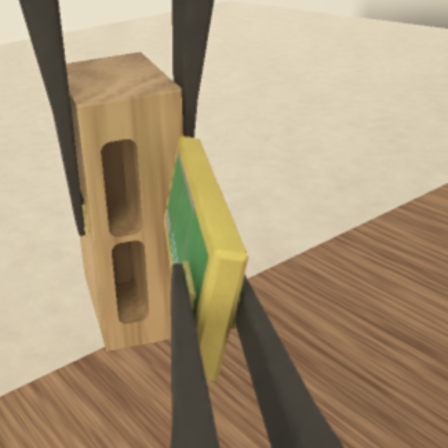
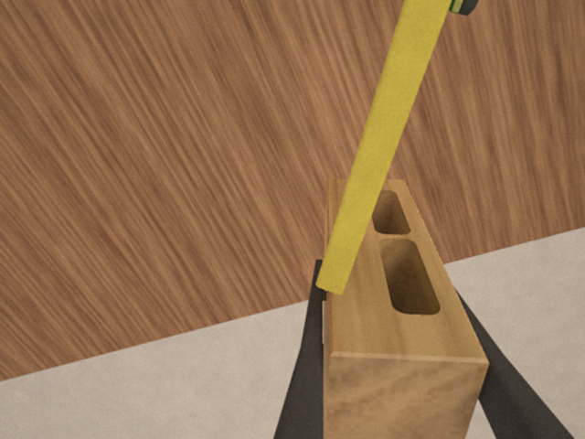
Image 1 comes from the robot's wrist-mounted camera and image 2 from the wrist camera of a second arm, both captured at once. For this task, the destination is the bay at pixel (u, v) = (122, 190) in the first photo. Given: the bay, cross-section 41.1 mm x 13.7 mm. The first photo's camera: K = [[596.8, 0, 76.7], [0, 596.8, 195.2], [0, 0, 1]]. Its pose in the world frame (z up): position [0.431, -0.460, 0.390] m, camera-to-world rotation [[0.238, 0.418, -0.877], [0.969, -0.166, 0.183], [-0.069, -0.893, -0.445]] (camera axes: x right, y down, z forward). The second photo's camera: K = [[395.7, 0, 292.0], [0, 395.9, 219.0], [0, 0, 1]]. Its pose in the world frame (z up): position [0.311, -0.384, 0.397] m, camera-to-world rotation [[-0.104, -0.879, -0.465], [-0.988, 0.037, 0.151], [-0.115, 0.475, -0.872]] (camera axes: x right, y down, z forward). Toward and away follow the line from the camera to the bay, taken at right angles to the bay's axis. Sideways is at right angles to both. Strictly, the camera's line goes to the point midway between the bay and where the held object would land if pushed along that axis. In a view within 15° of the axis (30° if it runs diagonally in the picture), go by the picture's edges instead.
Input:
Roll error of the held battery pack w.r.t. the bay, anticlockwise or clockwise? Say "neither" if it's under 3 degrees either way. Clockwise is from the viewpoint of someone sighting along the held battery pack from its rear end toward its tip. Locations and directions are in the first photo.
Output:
clockwise

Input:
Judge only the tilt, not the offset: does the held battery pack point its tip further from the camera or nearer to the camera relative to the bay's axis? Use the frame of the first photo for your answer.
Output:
further

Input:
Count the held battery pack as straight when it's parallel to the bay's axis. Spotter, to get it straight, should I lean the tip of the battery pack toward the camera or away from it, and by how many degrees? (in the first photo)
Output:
Toward the camera, 10°

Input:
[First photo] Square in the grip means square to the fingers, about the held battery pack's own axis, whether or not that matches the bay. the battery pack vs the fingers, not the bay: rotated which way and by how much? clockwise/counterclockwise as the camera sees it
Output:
clockwise, 7°

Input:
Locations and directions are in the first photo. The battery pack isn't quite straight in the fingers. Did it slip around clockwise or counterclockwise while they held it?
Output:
It slipped around clockwise, 7 degrees.

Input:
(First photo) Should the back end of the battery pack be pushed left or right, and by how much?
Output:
Right, 9°

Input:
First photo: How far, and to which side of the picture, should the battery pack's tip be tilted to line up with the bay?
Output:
9° to the left
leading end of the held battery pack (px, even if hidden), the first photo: [181, 181]
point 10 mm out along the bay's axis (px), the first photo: [128, 201]
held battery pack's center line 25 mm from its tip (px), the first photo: [187, 207]
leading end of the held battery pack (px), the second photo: [340, 257]
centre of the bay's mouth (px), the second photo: [405, 271]
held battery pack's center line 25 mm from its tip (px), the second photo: [363, 190]
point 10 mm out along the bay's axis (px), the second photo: [409, 244]
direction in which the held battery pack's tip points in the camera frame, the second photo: [-0.19, 0.80, 0.56]
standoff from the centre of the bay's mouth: 6.2 mm
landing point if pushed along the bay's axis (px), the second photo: [339, 273]
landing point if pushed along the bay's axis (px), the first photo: [176, 174]
